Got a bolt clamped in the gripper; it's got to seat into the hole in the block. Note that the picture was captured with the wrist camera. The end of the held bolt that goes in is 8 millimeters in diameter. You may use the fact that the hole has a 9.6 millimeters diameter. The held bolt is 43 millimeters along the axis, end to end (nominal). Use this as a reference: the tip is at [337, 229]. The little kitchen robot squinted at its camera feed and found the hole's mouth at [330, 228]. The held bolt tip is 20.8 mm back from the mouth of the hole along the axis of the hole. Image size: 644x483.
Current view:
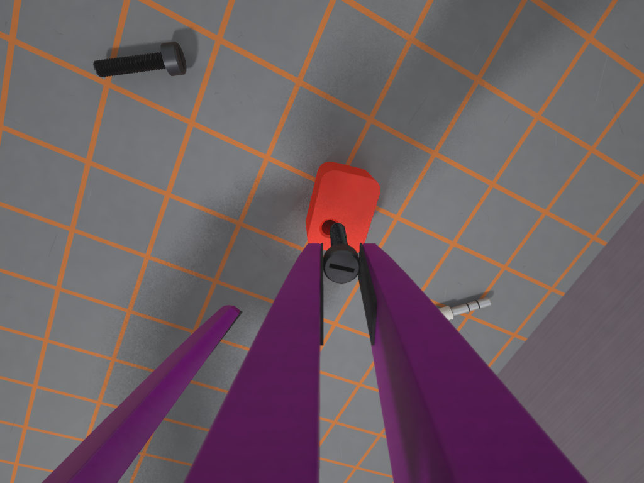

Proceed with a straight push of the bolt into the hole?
Not yet. Swing the bolt's tail end 4 degrees right, pivoting on its tip. Move the bolt 3.8 mm left and 6.6 mm to the far side. Then push it straight in.
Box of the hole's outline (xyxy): [321, 220, 338, 236]
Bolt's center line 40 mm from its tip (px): [341, 265]
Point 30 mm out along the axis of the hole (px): [335, 249]
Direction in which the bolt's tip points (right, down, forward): [0.00, -0.39, 0.92]
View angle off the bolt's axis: 21 degrees
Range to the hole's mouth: 20.1 cm
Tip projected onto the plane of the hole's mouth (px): [333, 216]
